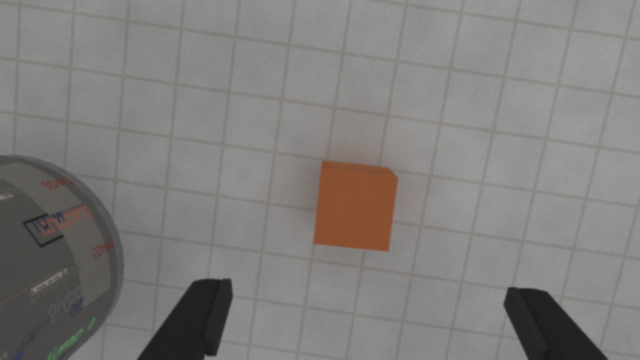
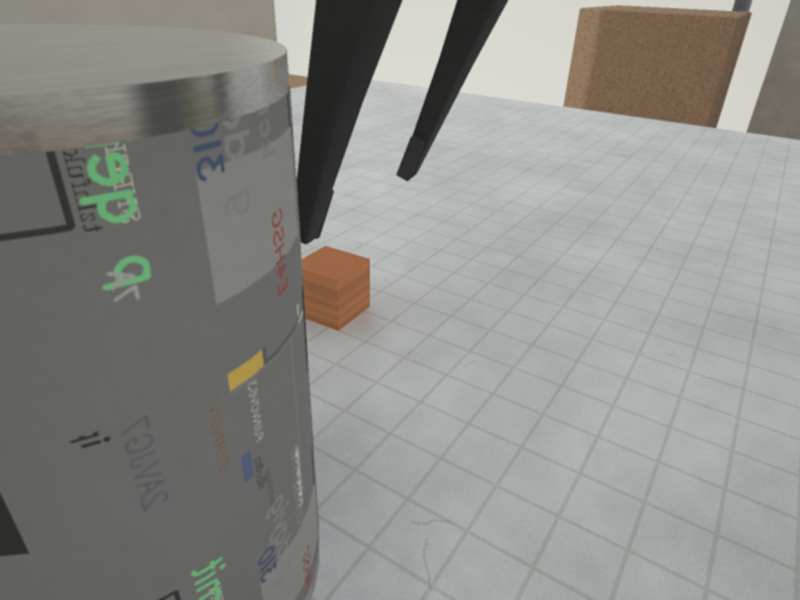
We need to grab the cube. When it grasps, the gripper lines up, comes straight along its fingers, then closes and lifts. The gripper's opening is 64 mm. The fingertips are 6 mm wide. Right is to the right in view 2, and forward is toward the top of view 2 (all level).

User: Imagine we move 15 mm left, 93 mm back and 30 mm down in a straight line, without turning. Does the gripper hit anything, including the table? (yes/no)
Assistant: yes
